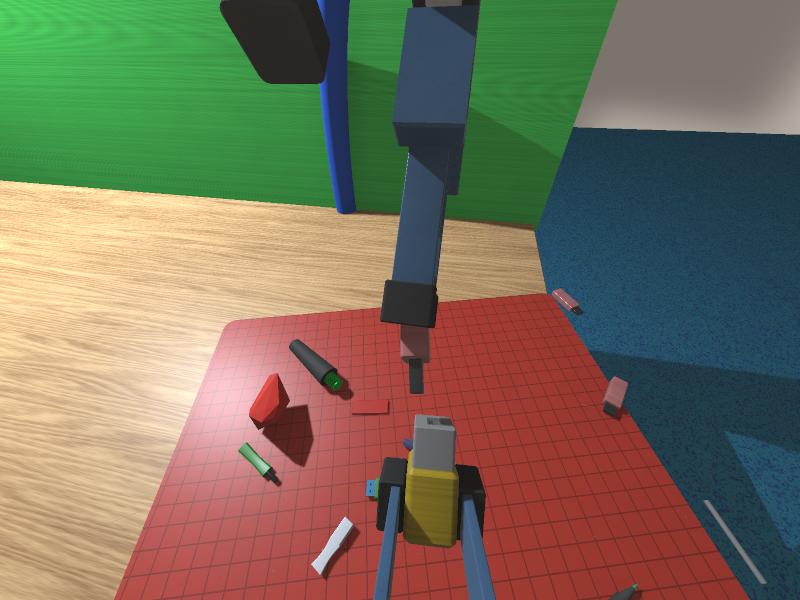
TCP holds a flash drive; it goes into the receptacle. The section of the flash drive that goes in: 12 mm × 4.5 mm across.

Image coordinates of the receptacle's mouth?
(433, 421)
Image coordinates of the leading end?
(417, 393)
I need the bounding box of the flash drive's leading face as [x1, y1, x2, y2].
[409, 393, 424, 394]
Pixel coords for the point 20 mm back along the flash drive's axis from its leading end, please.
(416, 340)
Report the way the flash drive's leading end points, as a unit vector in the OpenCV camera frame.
[0.00, 0.95, -0.33]
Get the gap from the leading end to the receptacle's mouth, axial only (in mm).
9.8 mm
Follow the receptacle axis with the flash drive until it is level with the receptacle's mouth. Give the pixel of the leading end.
(415, 421)
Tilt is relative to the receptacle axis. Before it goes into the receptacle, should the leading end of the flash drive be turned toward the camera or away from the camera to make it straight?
away
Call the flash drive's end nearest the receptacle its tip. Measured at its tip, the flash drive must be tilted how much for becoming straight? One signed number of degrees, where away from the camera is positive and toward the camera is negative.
+8°
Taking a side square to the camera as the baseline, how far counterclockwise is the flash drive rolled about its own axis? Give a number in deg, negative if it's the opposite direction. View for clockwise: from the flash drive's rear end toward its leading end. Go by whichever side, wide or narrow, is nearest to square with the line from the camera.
-5
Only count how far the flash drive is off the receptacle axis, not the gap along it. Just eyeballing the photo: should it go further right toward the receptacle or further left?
It should go further right.
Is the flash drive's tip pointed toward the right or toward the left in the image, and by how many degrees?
Toward the right, 5°
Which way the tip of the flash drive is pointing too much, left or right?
It points too much to the right.
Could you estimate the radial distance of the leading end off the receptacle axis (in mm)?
7.9 mm
